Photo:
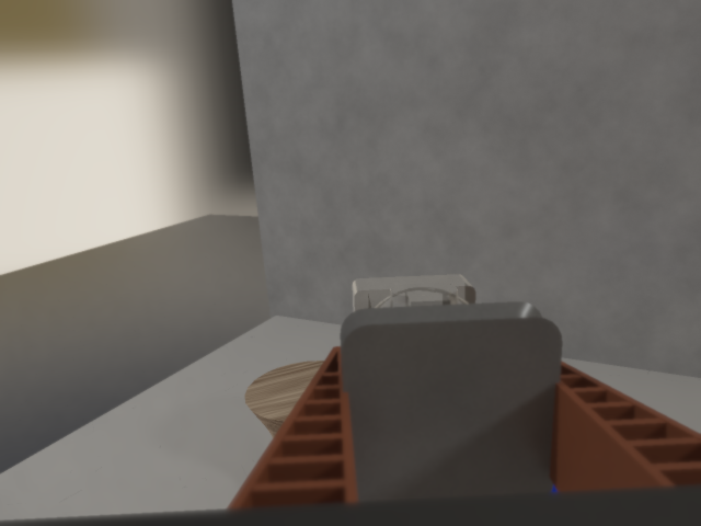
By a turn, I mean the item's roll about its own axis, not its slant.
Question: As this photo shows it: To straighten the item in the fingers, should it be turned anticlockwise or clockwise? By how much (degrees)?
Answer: 0°
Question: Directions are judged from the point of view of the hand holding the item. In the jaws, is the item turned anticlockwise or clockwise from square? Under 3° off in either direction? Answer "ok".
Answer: ok
